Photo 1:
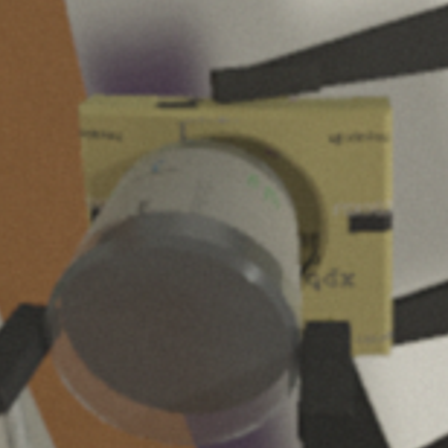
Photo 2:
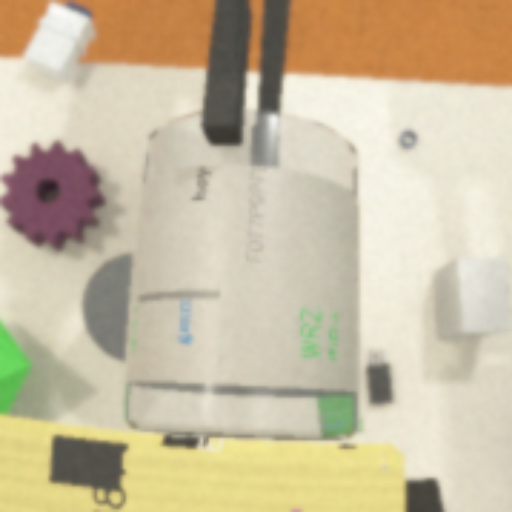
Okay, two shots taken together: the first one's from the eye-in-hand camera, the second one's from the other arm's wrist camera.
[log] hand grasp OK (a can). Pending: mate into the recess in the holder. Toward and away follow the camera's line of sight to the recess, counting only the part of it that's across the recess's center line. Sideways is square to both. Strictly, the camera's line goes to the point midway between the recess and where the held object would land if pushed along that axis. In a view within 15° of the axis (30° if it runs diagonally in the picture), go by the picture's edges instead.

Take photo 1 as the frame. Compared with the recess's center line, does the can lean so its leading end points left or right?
left
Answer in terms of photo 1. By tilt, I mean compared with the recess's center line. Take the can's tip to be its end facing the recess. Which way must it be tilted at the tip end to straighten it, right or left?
right
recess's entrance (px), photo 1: (227, 227)
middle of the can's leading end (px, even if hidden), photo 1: (203, 224)
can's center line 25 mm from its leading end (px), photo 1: (193, 263)
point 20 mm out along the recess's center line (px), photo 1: (216, 256)
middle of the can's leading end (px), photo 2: (241, 436)
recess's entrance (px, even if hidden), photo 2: (227, 448)
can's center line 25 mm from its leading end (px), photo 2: (244, 324)
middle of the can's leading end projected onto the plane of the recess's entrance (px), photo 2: (240, 450)
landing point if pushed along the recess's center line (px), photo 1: (205, 220)
